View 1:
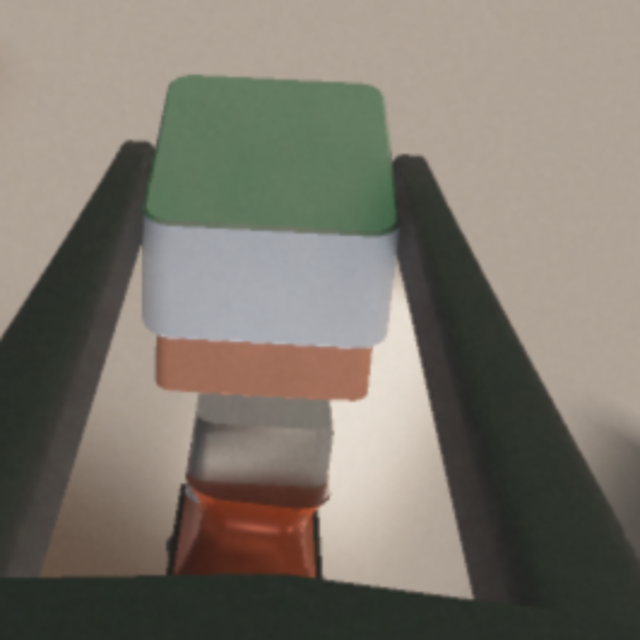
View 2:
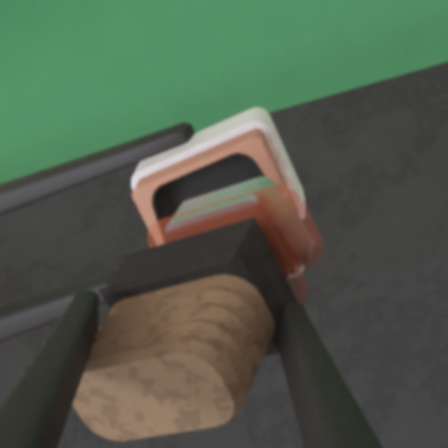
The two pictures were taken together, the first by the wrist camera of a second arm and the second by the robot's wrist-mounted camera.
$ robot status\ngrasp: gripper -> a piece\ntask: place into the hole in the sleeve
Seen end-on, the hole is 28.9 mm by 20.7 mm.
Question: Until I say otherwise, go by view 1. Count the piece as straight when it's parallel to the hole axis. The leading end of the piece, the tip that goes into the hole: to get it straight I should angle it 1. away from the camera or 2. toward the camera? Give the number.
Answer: 2
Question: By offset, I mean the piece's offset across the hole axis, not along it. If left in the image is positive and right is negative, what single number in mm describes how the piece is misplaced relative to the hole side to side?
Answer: -0.7 mm
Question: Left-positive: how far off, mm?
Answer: -0.7 mm
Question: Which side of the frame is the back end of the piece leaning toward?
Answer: Left
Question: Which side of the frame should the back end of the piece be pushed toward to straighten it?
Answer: Right
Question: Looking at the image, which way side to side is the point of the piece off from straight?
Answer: Right
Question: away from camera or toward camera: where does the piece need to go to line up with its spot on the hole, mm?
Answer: toward camera, 7.6 mm
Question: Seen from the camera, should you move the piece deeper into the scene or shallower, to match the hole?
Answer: Shallower
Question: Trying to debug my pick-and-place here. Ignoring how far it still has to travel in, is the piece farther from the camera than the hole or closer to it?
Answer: Farther
